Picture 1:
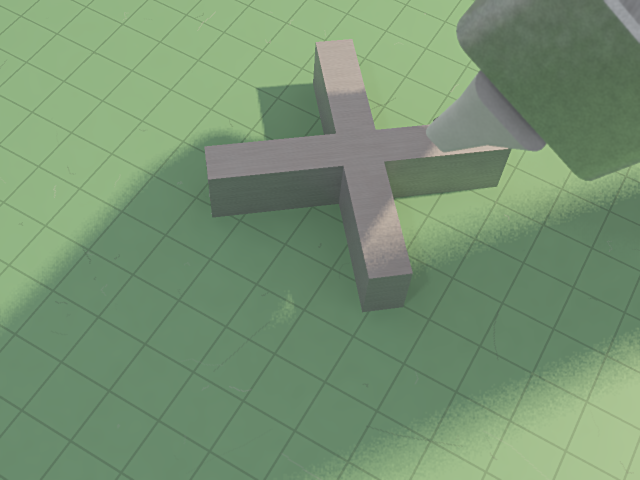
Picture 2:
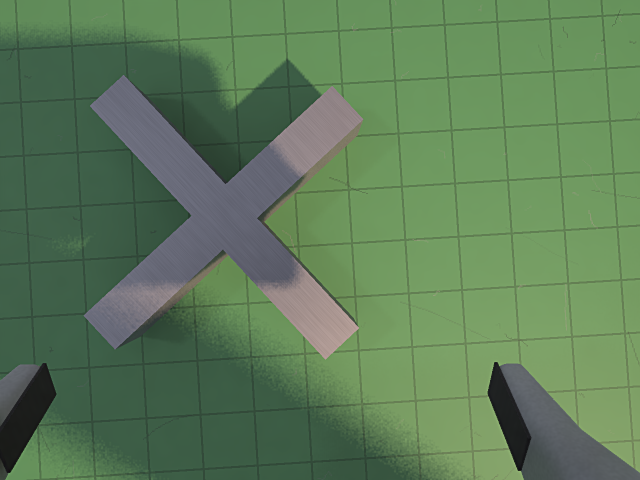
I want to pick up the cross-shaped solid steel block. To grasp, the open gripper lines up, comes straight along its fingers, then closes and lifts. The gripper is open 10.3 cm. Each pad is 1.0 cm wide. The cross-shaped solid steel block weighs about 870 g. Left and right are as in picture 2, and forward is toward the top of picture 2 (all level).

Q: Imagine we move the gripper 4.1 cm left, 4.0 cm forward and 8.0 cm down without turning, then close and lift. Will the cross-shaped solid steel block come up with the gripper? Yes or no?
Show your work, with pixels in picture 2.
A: Open fingertips: (52, 223) and (315, 223)
Their height above the table: 1.6 cm
Way in: clear.
The fingers overlap it by 1.6 cm from their tips.
They meet a corner or a slope.
That's too steep for friction to hold.
Answer: No

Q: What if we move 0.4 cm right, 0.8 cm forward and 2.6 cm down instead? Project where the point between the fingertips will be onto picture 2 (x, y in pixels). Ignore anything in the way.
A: (292, 327)

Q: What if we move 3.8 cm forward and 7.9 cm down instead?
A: (289, 228)

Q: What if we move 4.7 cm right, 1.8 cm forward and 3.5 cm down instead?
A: (434, 287)
